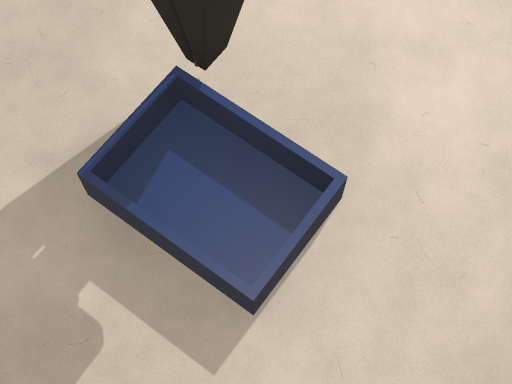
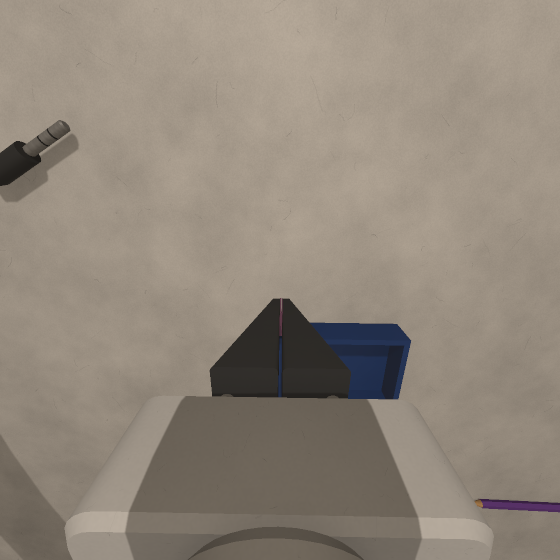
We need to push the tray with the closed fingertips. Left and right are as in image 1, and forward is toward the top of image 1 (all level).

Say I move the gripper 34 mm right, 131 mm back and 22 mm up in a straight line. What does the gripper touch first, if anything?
The tray
